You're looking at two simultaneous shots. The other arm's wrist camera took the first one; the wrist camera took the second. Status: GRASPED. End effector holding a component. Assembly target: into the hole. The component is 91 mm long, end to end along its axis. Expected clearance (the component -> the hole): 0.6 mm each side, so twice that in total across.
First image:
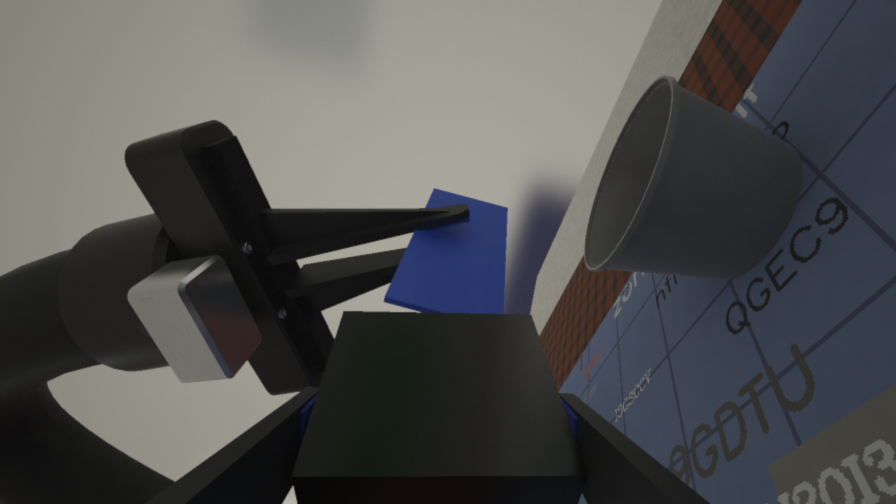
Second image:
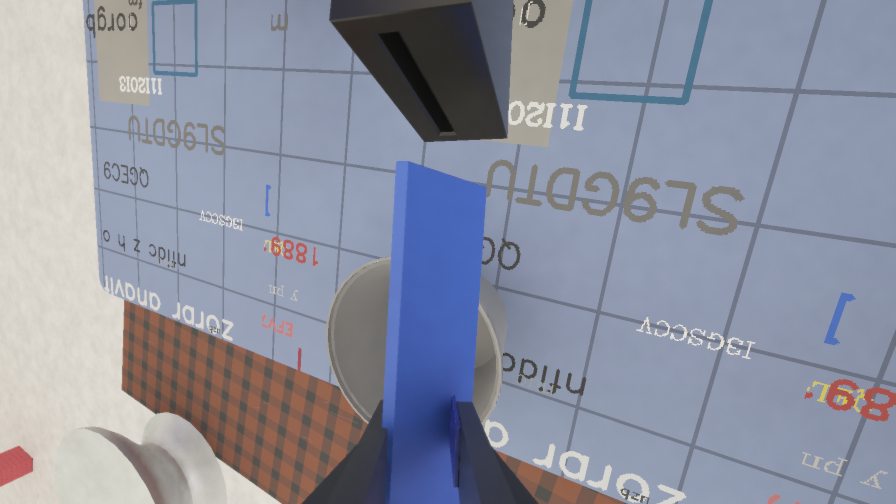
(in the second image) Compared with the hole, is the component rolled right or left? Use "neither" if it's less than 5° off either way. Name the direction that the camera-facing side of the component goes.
left
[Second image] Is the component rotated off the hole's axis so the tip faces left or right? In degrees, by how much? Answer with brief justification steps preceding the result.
Tip at [450, 176]
50 mm back along its center line: [436, 411]
If it were straight, that would be at [435, 428]
The difference has a component of 1.1 px right
At about 4.91 px/mm, that's 1.1 / 4.91 = 0.2 mm
Its rear end leans asin(0.2 / 50) = 0° that way
So: 0°
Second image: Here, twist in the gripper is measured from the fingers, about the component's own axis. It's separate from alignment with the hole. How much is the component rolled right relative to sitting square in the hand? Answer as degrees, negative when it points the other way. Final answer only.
-27
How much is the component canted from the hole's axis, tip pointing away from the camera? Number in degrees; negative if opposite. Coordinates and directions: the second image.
-10
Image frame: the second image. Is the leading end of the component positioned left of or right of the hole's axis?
right
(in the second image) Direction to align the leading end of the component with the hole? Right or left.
left
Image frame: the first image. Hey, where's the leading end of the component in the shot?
[442, 315]
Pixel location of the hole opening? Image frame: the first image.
[437, 335]
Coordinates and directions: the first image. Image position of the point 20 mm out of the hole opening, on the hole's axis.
[436, 293]
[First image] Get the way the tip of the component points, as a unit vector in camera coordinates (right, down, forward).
[-0.14, 0.51, -0.85]
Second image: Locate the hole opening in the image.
[424, 96]
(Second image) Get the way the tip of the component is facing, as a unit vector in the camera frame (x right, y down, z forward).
[0.06, -1.00, -0.07]
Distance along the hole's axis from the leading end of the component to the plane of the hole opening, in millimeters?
16.9 mm
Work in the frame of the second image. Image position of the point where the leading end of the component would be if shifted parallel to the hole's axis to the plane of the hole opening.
[455, 98]
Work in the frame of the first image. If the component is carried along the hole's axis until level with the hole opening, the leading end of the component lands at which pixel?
[444, 353]
